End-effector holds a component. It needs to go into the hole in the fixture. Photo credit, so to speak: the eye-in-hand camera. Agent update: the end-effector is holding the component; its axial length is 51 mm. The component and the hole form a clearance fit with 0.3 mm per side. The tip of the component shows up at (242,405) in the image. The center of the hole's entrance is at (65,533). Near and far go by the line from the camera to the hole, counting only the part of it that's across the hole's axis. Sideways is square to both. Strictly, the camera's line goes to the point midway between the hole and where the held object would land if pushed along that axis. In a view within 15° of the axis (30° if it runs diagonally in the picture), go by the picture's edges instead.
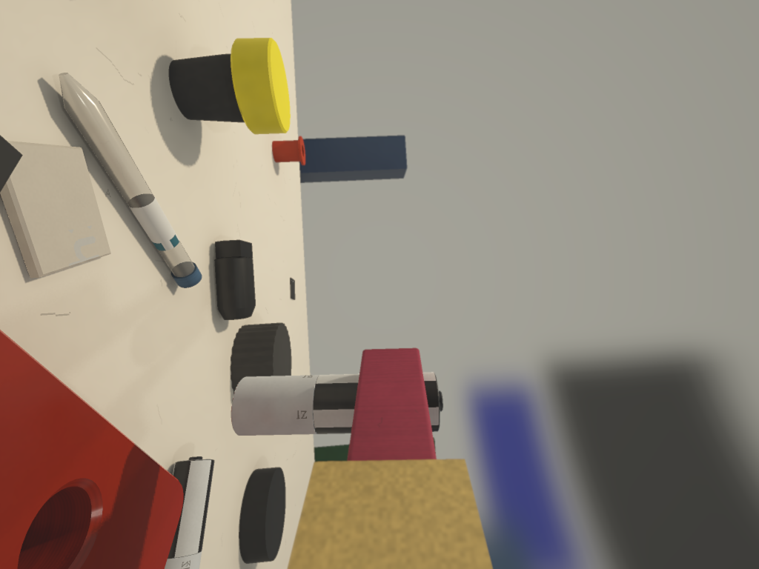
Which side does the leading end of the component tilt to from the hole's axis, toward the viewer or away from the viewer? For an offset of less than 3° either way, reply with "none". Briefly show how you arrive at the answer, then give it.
If it were straight, the component would be seen about 71° from end-on
It's seen about 67° from end-on
Its back end leans 71 - 67 = 4° toward the viewer, so its leading end points away from the viewer
=> Away
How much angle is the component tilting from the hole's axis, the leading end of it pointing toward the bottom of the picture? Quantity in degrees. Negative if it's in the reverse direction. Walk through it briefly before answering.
Leading end at (242,405)
50 mm back along its center line: (436,401)
If it were straight, that would be at (433,390)
The difference has a component of 11.7 px toward the bottom of the picture
At about 4.05 px/mm, that's 11.7 / 4.05 = 2.9 mm
Its back end leans asin(2.9 / 50) = 3° that way, so its leading end points toward the top of the picture
=> -3
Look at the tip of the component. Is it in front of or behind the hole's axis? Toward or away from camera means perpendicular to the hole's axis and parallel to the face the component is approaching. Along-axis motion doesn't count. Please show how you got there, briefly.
Leading end at (242,405), hole at (65,533)
Gap along the axis ≈ 22.4 mm
Pushed straight in, it lands at (153,412)
Its miss has a component of 59.9 px away from the viewer
Scale that way ≈ 3.11 px/mm
Offset = 59.9 / 3.11 = 19.3 mm
=> Behind
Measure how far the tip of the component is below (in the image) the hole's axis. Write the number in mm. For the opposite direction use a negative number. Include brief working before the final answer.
Leading end at (242,405), hole at (65,533)
Gap along the axis ≈ 22.4 mm
Pushed straight in, it lands at (153,412)
Its miss has a component of 115.4 px toward the top of the picture
Scale that way ≈ 5.33 px/mm
Offset = 115.4 / 5.33 = 21.7 mm
=> -21.7
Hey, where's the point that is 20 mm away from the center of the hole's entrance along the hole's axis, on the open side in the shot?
(181,523)
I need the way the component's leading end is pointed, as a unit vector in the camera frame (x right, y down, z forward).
[-1.00, 0.03, 0.03]
